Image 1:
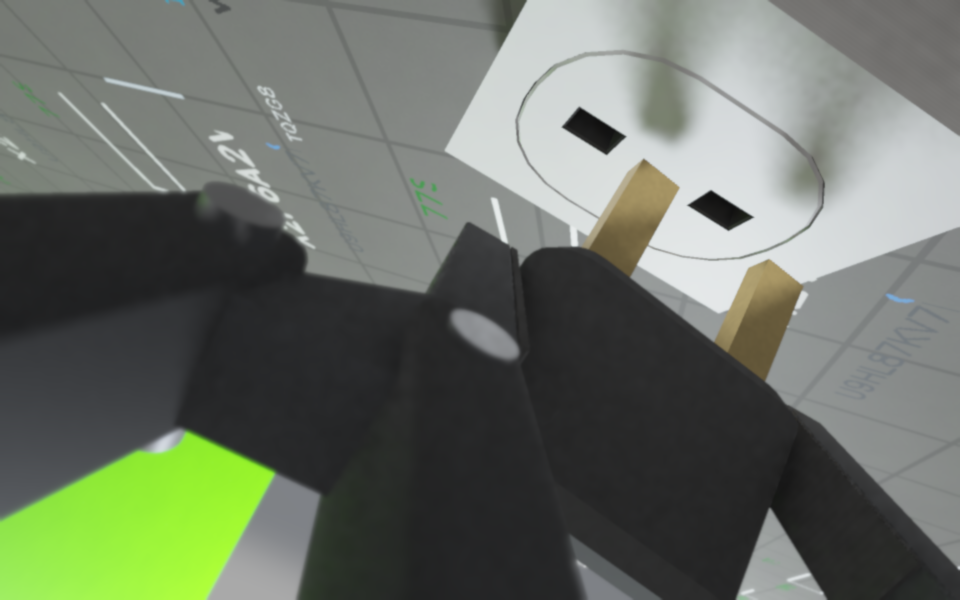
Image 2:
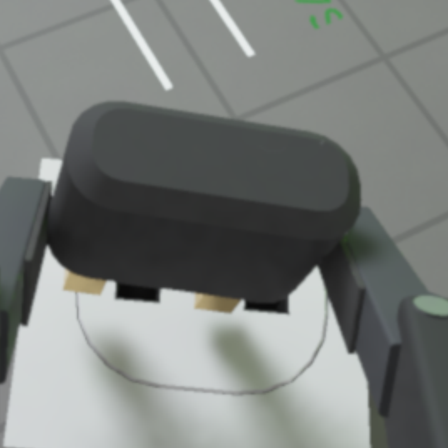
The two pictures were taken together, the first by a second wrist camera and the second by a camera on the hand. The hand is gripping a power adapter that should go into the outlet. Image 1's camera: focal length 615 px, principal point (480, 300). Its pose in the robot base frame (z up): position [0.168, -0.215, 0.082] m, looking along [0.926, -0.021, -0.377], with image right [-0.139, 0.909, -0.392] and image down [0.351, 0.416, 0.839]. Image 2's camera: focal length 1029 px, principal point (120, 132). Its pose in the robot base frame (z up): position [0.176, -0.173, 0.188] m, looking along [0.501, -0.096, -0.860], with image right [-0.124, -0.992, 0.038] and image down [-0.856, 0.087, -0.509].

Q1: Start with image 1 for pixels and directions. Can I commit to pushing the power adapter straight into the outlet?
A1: Not yet. Tilt the power adapter's back end 7° right and 4° away from the camera, pivoting on its tip. Move the power adapter 10 mm left and 2 mm towards the camera. Then push it straight in.
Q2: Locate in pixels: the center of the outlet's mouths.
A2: (657, 172)
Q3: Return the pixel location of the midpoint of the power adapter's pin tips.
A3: (716, 226)
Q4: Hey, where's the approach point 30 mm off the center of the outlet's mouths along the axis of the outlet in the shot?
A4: (589, 357)
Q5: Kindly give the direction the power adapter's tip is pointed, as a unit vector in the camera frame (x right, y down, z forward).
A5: [0.51, -0.76, 0.40]
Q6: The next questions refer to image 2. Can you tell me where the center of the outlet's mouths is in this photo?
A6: (202, 292)
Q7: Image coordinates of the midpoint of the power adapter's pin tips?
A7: (147, 292)
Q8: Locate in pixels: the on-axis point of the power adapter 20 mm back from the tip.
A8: (175, 243)
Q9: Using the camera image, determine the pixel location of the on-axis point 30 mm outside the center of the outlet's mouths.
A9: (224, 214)
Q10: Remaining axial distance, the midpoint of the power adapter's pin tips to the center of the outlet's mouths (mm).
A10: 5 mm
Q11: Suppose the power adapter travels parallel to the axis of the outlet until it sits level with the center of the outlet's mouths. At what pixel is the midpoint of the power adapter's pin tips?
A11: (145, 303)
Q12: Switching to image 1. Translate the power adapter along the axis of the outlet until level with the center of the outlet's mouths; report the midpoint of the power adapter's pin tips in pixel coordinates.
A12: (725, 197)
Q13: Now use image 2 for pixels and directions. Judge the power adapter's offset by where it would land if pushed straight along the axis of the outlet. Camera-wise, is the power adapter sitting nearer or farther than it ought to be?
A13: nearer
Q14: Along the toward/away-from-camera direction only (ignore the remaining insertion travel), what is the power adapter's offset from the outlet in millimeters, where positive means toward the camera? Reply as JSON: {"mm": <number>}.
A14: {"mm": 4}
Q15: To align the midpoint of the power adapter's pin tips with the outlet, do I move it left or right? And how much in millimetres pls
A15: right, 9 mm
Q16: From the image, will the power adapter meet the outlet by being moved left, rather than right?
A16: No
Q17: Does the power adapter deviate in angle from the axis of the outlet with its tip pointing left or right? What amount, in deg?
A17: left, 8°
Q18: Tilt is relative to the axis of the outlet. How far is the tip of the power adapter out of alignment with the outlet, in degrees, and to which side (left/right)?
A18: 8 degrees, left
